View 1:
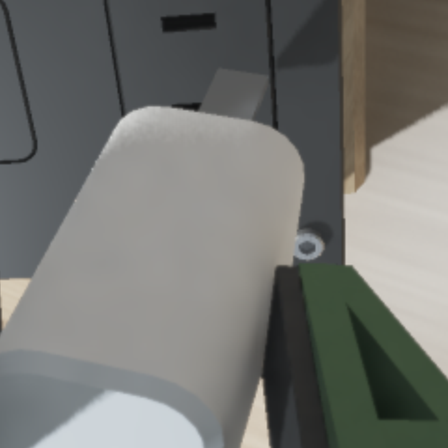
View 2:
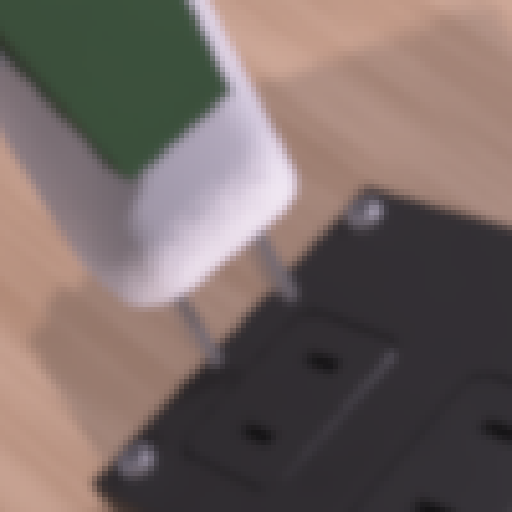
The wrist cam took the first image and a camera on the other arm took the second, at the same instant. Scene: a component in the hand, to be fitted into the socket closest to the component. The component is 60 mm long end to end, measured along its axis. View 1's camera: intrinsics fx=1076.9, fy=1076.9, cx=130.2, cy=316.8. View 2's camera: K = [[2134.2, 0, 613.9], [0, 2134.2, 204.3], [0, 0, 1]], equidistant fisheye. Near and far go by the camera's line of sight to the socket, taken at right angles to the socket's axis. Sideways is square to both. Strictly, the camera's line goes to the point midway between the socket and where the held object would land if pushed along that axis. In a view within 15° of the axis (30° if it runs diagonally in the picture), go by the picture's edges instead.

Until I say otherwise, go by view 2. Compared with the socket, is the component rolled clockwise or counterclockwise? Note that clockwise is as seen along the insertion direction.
clockwise
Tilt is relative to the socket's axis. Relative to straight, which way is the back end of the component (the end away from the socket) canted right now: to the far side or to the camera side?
Camera side
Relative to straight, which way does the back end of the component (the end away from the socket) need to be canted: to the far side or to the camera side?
Far side
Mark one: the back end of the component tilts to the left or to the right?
right
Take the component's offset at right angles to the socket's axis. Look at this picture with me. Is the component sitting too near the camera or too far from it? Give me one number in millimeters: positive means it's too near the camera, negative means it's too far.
-7.0 mm
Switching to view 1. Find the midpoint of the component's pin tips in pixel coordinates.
x=239, y=119
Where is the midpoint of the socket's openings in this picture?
x=193, y=67
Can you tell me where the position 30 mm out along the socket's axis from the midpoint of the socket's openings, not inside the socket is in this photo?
x=172, y=194
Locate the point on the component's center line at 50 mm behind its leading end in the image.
x=127, y=395
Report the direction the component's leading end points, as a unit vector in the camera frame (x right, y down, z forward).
[0.28, -0.65, 0.70]
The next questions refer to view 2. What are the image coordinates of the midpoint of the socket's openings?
x=287, y=396
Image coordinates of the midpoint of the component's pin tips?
x=244, y=321
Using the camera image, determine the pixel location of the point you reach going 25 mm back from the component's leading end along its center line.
x=167, y=186
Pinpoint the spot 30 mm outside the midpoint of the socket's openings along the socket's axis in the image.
x=168, y=229
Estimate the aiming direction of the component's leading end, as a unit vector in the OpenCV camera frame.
[0.25, 0.68, 0.69]
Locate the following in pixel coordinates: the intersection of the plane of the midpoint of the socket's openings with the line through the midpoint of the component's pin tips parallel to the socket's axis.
x=275, y=365
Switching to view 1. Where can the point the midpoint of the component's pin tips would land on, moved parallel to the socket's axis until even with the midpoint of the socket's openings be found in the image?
x=242, y=87
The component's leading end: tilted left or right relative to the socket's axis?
right
